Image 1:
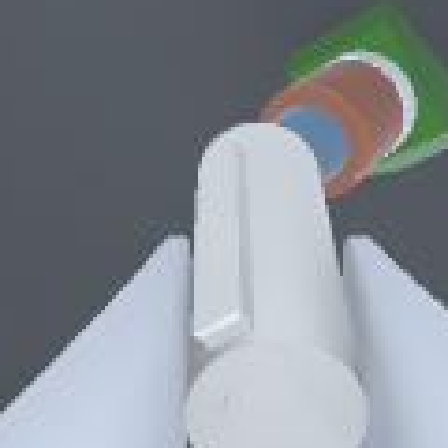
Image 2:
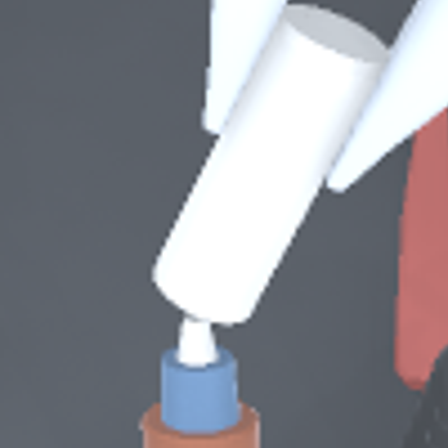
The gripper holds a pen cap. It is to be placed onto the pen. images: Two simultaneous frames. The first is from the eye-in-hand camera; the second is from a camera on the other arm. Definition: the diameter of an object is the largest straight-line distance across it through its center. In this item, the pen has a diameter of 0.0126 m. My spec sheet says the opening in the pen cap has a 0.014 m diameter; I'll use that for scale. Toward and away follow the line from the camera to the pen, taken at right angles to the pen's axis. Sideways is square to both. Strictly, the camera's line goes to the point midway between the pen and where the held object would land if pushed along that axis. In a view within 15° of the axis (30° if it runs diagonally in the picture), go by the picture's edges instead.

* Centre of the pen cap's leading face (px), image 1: [258, 177]
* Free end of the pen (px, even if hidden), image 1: [264, 177]
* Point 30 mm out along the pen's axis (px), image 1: [152, 260]
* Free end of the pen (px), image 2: [195, 317]
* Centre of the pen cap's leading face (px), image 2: [201, 291]
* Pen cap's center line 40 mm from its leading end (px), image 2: [314, 74]
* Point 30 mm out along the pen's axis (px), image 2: [188, 132]
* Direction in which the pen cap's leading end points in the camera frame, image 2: [-0.31, 0.81, 0.50]
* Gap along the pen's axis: 4 mm
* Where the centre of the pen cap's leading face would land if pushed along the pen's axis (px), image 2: [202, 314]
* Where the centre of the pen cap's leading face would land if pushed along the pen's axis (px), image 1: [269, 168]

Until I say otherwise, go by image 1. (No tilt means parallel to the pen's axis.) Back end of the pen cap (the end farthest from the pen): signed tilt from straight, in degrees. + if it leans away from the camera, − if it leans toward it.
-17°

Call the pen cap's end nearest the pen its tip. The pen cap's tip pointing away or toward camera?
away

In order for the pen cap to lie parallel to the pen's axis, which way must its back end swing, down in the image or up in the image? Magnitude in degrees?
Up, 23°

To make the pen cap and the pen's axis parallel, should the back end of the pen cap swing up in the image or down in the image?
Up

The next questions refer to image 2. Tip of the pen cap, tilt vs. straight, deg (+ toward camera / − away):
-12°

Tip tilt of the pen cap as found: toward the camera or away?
As found, the tip is tilted 12° away from the camera.

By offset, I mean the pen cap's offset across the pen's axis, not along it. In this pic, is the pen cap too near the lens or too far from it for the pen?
Too far
